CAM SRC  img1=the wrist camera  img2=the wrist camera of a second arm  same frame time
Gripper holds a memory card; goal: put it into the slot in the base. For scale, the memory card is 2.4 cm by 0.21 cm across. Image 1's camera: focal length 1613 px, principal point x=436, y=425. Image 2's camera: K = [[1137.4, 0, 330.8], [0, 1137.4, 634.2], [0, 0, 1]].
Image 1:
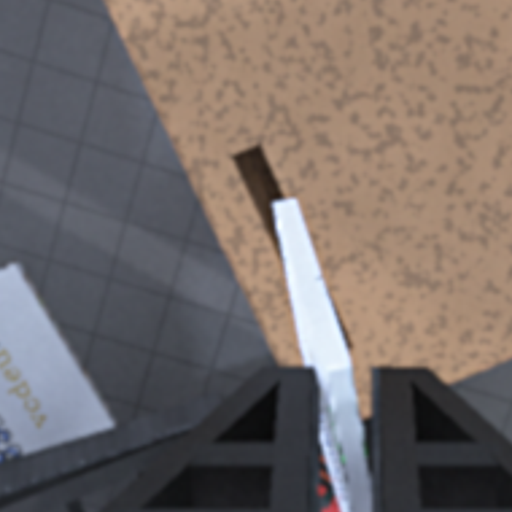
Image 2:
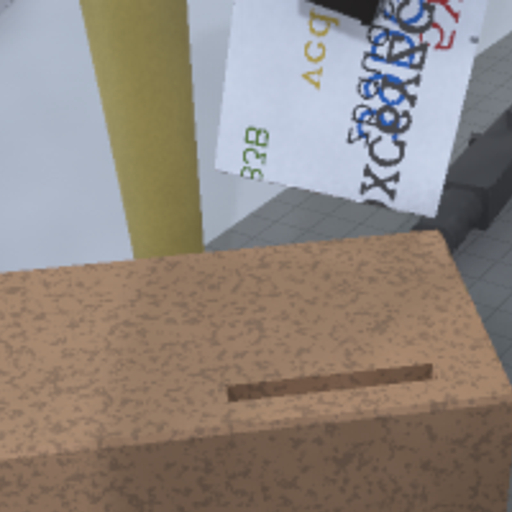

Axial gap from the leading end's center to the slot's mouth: 22.7 mm
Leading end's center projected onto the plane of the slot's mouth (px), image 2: x=331, y=373
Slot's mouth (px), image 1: x=293, y=254
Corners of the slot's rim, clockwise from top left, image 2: x=225, y=385, x=432, y=363, x=438, y=379, x=228, y=402
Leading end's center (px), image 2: x=325, y=192
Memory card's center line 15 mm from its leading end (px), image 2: x=353, y=40
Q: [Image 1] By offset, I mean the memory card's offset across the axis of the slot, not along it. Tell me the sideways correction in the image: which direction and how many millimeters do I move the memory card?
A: Left, 1.7 mm
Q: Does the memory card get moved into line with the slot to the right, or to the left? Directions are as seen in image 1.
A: left
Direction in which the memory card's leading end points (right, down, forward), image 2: [-0.18, 0.76, 0.63]
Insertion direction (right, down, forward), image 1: [-0.05, -0.37, 0.93]
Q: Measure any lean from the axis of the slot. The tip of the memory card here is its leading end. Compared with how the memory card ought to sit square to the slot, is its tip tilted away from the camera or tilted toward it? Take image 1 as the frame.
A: Toward it
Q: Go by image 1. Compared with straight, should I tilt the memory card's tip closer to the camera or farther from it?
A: Farther from the camera.
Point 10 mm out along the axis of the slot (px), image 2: x=329, y=307
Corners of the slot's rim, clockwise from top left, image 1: x=230, y=155, x=260, y=142, x=354, y=348, x=325, y=359
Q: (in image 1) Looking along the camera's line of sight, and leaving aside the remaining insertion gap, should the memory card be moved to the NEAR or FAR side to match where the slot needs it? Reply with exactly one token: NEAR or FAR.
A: FAR
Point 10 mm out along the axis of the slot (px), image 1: x=291, y=279
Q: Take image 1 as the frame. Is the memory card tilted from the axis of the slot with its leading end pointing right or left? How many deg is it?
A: Left, 10 degrees
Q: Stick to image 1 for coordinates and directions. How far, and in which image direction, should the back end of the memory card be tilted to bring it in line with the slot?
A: 10° to the left
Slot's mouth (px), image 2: x=331, y=382
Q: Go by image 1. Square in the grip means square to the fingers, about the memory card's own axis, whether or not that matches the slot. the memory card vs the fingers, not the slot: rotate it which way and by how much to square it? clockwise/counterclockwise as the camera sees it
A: clockwise, 9°
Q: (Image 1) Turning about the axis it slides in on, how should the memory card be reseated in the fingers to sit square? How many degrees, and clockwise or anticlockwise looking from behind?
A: 9 degrees clockwise
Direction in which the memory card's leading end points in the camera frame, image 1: [-0.21, -0.52, 0.83]
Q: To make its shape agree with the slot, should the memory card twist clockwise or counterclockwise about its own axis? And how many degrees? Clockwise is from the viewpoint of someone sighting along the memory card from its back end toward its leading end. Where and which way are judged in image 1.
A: Counterclockwise, 14 degrees
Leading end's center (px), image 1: x=305, y=311
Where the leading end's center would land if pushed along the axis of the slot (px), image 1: x=310, y=249
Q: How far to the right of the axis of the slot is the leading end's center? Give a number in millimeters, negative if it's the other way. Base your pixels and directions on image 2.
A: 0.0
